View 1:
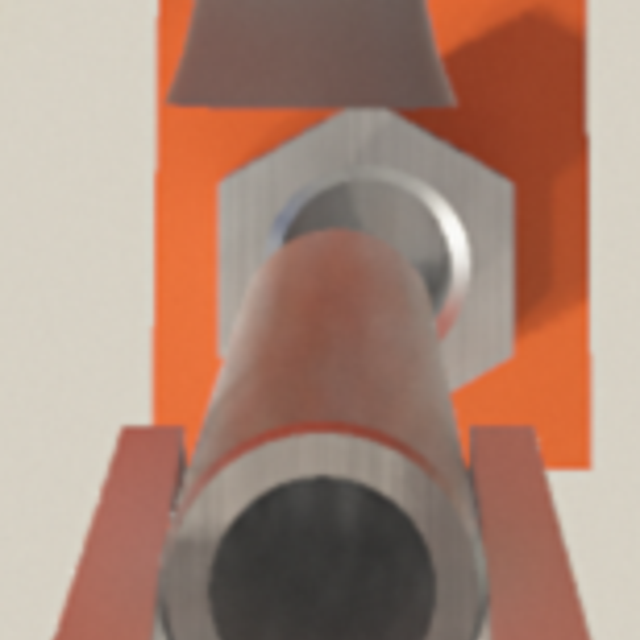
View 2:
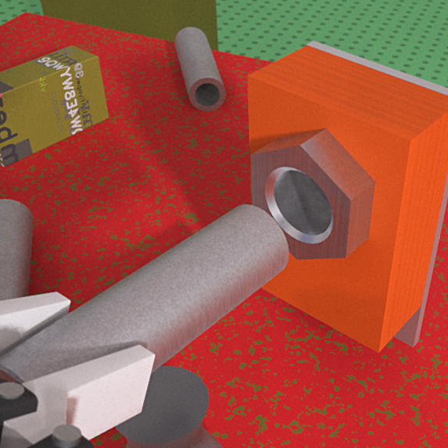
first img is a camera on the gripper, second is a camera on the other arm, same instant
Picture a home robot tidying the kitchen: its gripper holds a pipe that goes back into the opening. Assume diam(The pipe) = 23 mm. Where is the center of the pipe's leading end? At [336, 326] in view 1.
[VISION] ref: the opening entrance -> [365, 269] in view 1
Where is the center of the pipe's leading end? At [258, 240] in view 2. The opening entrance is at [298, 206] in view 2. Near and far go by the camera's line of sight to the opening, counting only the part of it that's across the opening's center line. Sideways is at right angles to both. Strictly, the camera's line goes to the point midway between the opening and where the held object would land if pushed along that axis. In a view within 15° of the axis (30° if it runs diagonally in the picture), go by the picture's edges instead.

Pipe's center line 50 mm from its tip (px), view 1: [329, 456]
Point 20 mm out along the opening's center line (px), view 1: [368, 293]
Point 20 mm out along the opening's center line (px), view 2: [258, 236]
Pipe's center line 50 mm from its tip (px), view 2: [127, 332]
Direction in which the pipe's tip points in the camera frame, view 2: [0.56, -0.48, 0.67]
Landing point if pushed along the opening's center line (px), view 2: [307, 202]
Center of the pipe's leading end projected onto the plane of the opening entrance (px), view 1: [337, 293]
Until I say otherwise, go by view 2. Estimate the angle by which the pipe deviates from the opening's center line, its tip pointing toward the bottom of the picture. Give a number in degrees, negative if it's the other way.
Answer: 1
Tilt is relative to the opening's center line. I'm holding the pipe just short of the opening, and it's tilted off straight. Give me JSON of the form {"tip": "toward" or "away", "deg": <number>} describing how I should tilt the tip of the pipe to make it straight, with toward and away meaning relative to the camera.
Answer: {"tip": "toward", "deg": 2}
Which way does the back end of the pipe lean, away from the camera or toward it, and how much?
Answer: Toward the camera, 2 degrees.
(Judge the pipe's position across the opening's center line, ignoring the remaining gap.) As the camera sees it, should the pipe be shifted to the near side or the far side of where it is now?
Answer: the far side
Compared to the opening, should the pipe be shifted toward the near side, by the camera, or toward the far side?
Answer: Toward the far side, 4.9 mm.
